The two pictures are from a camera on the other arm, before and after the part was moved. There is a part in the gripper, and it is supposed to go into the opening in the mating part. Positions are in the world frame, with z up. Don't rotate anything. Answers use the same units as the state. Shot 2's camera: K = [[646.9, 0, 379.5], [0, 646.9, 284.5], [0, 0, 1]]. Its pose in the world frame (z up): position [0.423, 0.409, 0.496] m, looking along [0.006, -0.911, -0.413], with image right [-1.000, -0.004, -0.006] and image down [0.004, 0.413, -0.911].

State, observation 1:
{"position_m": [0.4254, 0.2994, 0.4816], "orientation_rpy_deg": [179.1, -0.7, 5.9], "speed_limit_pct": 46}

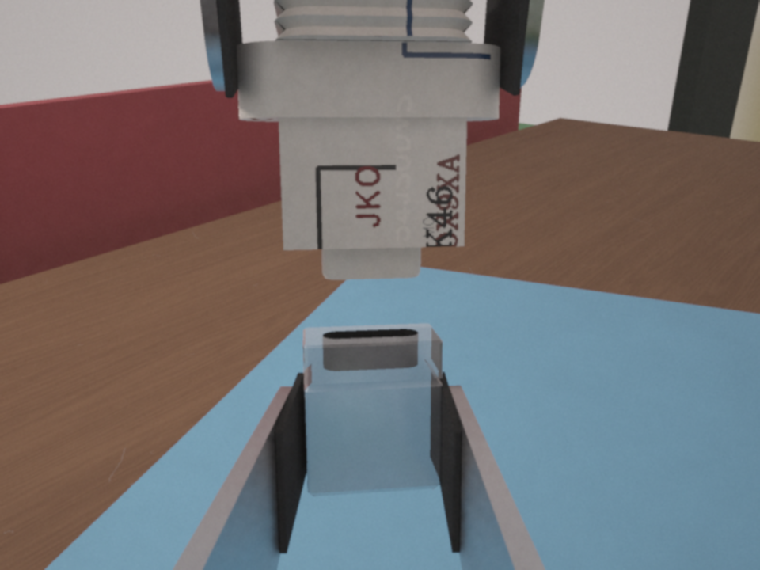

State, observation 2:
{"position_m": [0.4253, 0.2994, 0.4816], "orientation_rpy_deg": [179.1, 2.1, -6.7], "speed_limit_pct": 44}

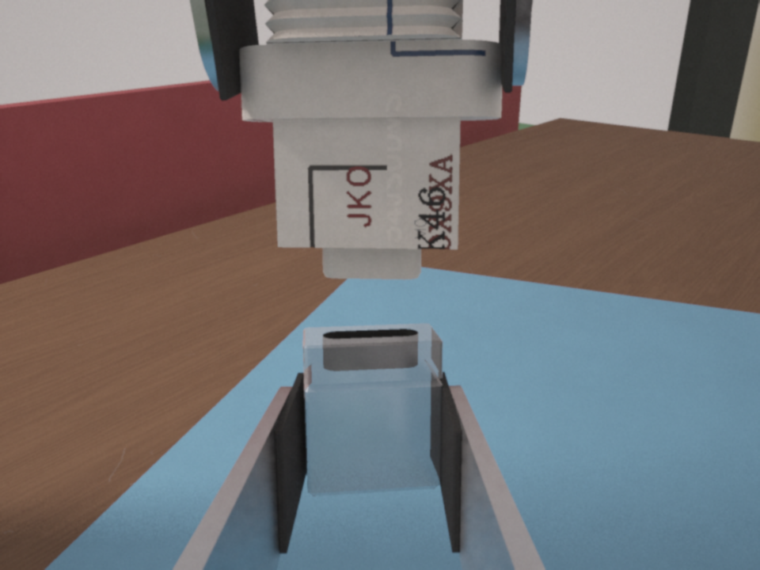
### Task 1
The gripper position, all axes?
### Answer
[0.4253, 0.2994, 0.4816]
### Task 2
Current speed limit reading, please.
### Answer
44%
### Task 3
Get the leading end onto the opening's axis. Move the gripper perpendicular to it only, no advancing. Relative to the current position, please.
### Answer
[0.0003, -0.0019, -0.0004]
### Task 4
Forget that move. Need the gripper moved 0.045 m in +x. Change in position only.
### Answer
[0.0450, 0.0000, 0.0000]
